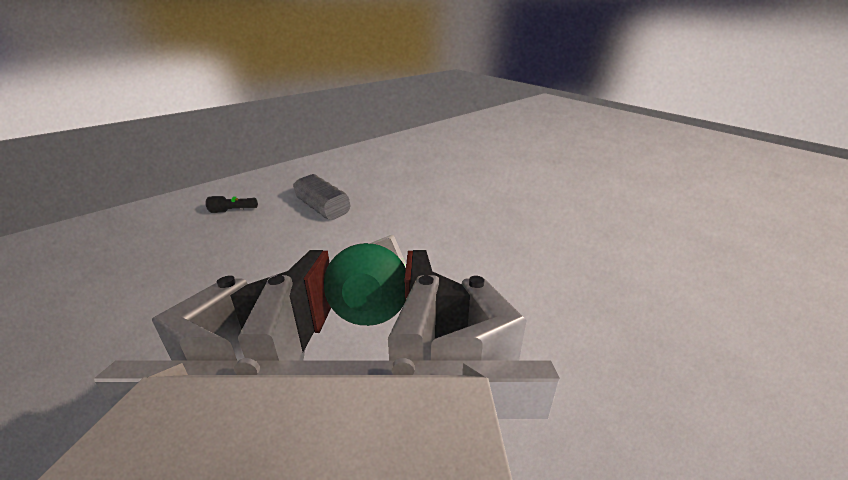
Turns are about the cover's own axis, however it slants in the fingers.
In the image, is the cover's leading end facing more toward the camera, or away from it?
away

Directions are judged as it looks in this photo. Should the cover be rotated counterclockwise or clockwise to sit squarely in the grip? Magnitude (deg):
clockwise, 22°

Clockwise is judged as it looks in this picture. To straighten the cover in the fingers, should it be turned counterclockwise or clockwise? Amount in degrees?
clockwise, 22°
